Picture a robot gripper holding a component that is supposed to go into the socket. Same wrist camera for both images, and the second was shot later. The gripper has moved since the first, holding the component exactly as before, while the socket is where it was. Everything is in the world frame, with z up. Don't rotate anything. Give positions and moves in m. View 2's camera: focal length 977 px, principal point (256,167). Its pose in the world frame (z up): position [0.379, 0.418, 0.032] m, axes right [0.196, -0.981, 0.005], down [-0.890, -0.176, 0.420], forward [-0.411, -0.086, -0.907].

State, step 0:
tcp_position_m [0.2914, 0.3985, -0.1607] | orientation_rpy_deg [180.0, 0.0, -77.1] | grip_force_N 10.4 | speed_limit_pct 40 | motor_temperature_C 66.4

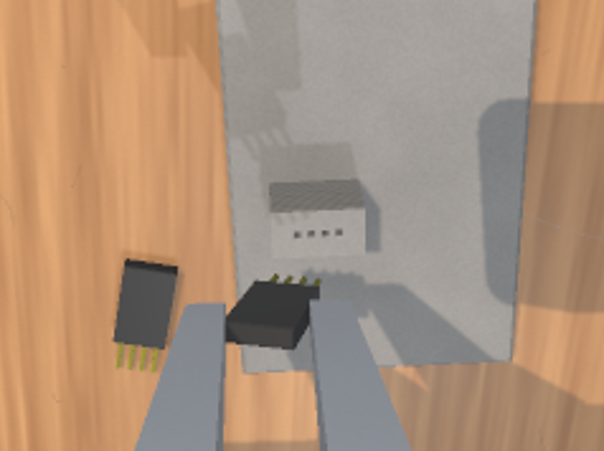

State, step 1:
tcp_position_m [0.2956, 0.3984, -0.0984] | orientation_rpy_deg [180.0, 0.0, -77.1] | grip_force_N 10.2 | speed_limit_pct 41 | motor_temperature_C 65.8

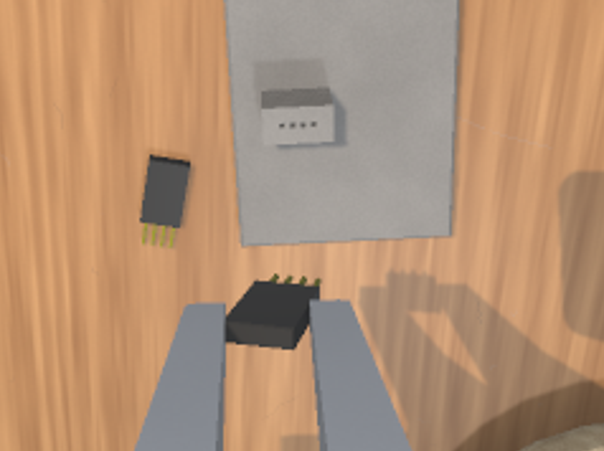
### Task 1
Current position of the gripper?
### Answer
[0.2956, 0.3984, -0.0984]
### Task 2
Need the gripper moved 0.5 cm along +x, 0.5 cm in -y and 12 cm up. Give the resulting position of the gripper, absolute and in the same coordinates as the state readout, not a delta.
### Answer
[0.3006, 0.3934, 0.0216]
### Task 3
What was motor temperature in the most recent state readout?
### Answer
65.8 C
